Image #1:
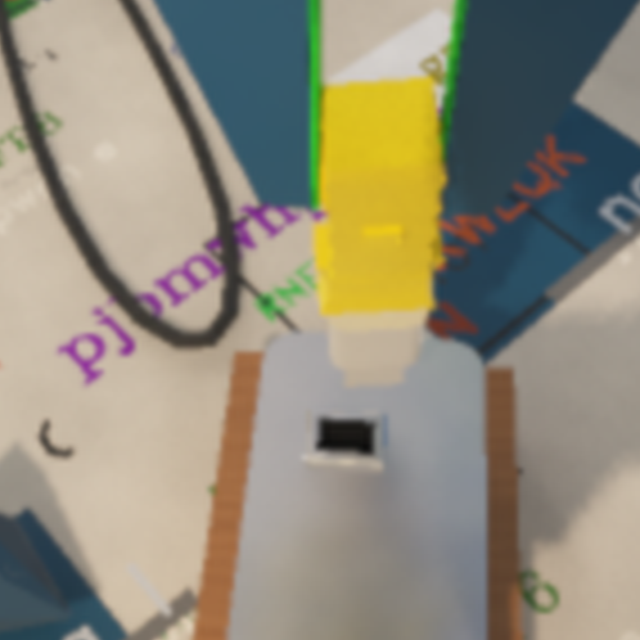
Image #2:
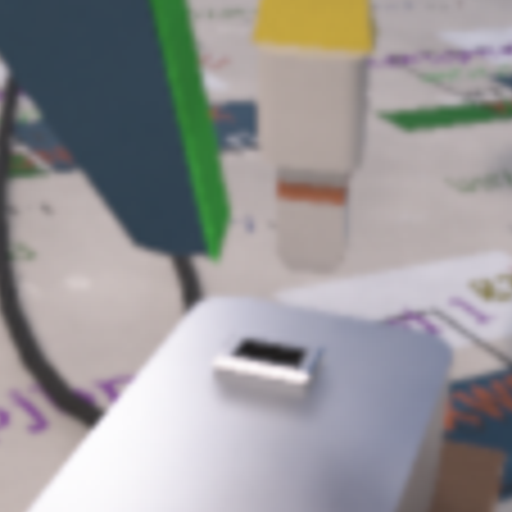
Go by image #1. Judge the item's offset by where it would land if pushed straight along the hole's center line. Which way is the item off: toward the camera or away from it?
Away from the camera, 5 mm.
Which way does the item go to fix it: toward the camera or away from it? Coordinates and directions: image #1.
Toward the camera, 5 mm.
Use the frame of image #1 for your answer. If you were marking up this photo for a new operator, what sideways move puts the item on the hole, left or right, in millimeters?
Left, 4 mm
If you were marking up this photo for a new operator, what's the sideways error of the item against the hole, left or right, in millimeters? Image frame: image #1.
Right, 4 mm
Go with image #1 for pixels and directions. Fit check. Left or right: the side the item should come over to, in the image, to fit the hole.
Left
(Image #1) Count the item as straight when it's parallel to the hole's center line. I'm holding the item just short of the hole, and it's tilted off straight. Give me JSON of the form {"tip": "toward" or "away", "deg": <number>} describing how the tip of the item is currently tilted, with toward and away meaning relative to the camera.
{"tip": "away", "deg": 11}
